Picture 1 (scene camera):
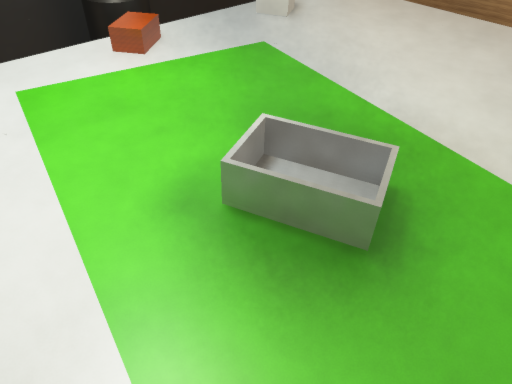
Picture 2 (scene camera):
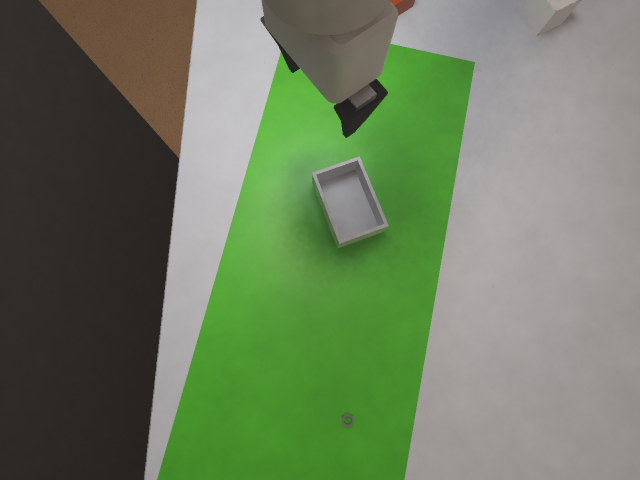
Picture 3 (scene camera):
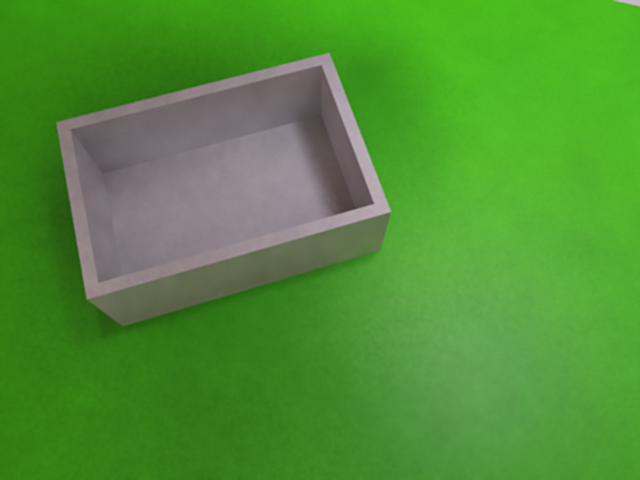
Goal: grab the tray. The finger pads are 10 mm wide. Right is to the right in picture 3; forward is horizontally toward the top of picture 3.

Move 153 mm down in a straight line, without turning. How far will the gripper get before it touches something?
All the way
